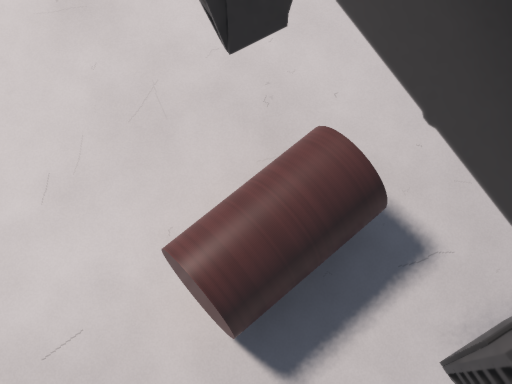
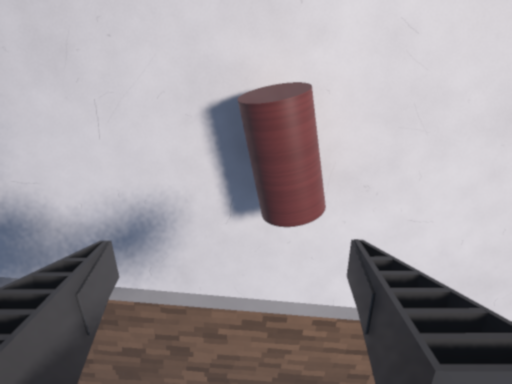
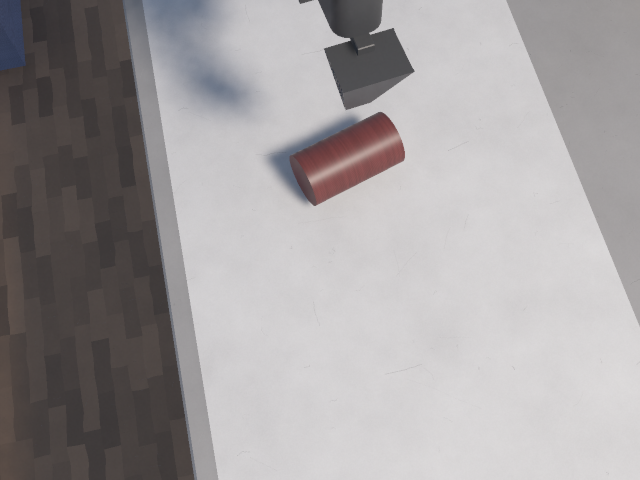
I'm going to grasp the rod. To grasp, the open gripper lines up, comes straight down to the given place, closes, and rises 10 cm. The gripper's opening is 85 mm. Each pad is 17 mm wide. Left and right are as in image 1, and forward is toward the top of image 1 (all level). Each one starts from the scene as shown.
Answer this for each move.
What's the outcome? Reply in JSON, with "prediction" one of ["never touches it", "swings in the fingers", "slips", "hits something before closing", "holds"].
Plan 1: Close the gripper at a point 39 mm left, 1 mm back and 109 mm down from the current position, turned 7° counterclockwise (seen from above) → {"prediction": "holds"}
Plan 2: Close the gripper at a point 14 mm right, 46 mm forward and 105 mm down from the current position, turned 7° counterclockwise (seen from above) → {"prediction": "holds"}
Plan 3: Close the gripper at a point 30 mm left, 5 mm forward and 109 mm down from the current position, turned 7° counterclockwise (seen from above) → {"prediction": "holds"}
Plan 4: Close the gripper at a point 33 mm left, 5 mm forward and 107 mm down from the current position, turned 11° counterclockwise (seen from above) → {"prediction": "holds"}
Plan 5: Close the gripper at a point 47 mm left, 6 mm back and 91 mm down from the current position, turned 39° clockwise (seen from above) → {"prediction": "slips"}
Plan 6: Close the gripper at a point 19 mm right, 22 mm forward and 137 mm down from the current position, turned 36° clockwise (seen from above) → {"prediction": "hits something before closing"}
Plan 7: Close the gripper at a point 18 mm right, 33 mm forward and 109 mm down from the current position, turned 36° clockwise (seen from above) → {"prediction": "slips"}
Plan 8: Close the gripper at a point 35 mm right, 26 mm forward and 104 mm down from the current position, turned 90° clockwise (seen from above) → {"prediction": "hits something before closing"}
